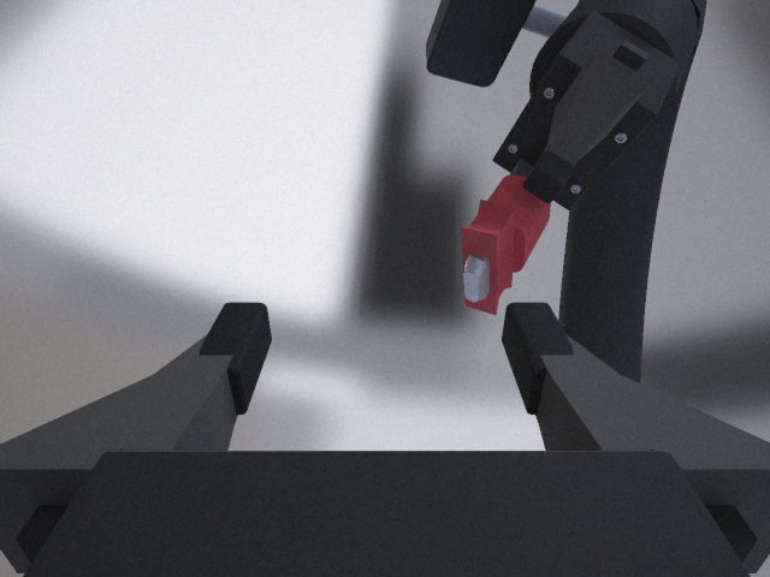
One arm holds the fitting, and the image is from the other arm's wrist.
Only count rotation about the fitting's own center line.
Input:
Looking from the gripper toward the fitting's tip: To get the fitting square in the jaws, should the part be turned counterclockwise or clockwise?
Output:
counterclockwise
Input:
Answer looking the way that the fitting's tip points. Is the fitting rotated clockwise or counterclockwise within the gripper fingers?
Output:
clockwise
